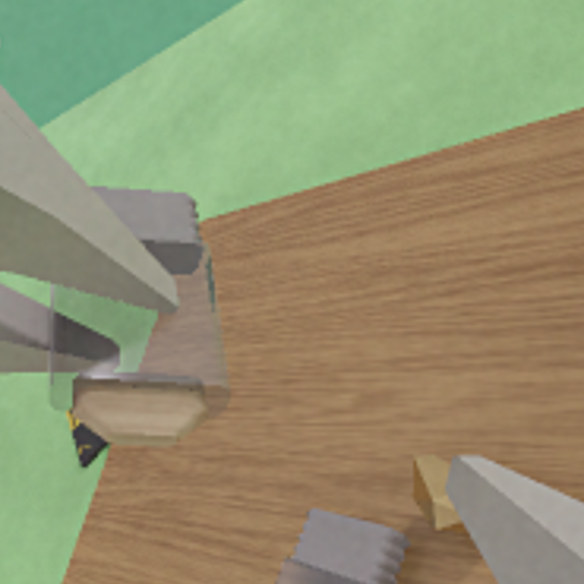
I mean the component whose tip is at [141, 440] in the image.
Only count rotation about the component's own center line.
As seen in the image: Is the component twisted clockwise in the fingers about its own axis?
No
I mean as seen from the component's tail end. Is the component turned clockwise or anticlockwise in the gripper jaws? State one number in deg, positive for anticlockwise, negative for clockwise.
-25
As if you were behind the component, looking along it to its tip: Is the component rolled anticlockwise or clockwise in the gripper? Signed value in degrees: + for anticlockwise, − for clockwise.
-25
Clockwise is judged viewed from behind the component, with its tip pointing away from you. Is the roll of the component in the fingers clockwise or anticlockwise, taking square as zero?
Clockwise
